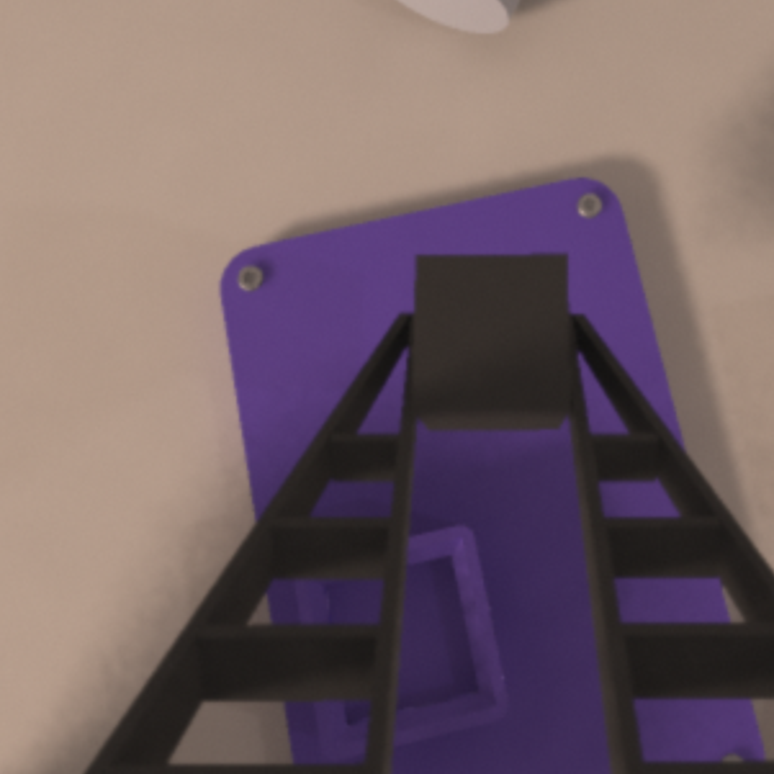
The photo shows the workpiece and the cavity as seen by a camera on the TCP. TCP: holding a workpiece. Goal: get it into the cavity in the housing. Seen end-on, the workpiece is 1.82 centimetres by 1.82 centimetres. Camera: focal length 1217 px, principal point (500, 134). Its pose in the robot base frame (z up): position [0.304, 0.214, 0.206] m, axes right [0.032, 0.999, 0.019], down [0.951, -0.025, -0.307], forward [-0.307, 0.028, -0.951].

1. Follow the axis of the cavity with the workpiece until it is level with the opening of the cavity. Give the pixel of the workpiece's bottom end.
(492, 375)
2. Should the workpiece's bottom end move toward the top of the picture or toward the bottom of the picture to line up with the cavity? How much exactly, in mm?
37.3 mm down
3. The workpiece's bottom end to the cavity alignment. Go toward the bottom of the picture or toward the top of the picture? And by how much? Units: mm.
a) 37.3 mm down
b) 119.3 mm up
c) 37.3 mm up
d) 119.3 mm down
a
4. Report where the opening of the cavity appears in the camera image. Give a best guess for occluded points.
(399, 639)
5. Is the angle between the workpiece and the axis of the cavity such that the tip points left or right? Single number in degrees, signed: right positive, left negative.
1
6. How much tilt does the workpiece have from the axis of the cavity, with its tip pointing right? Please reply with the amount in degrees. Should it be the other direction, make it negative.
1
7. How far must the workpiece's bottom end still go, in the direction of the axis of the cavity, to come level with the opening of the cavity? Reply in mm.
Unclear when looking along the axis: roughly 6 to 26 mm. A look from the side would help.
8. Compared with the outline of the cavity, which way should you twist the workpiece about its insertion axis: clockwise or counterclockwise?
Twist it counterclockwise.
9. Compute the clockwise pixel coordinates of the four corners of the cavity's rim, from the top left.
(321, 585), (451, 555), (479, 695), (345, 728)
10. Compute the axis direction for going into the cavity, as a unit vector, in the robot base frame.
[0.00, 0.00, -1.00]
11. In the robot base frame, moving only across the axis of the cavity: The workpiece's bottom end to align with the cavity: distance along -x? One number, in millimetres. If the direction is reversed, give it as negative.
-36.9
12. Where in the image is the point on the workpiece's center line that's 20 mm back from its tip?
(492, 344)
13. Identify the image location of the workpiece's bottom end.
(493, 364)
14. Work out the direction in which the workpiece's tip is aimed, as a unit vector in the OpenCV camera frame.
[0.00, 0.30, 0.95]
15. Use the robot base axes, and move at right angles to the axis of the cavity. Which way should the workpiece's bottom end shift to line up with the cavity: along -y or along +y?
-y
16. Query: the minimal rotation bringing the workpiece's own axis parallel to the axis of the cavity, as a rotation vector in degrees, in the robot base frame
[-1, 0, 0]
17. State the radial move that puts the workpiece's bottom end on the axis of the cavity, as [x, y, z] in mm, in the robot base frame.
[36.9, -14.4, 0.0]
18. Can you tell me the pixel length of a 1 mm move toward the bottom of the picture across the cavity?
7.6
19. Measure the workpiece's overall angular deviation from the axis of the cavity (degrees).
1
